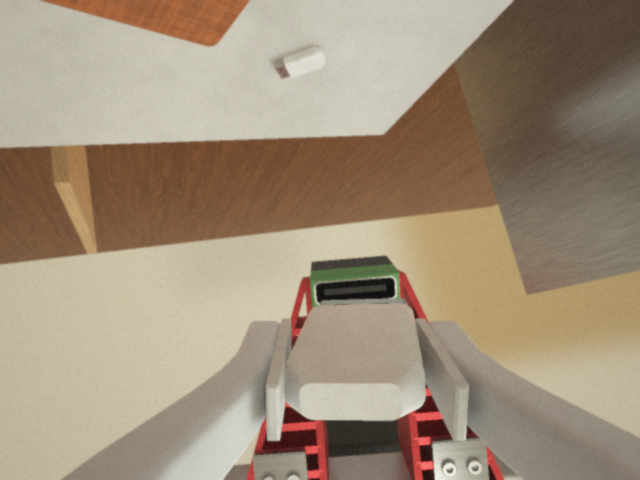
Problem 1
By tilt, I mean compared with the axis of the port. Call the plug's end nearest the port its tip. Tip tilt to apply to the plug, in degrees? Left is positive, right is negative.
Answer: +8°
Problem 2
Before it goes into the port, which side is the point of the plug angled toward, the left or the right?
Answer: It's angled toward the right.
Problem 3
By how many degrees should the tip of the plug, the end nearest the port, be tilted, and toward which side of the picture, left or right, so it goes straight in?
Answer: 8° to the left
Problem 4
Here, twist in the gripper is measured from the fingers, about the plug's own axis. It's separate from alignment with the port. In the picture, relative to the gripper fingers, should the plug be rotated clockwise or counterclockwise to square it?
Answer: It should be rotated clockwise.
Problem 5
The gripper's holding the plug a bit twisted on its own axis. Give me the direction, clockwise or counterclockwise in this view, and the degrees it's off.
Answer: Counterclockwise, 4°
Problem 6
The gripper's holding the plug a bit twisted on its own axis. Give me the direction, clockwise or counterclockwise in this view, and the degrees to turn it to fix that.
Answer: Clockwise, 4°
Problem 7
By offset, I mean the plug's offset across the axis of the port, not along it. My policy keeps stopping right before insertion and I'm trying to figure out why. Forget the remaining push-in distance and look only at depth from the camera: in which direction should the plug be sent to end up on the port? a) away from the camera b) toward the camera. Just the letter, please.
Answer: b
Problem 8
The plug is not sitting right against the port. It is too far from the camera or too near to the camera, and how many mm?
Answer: Too far from the camera, by 2 mm.
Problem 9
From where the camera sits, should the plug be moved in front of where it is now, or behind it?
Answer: in front
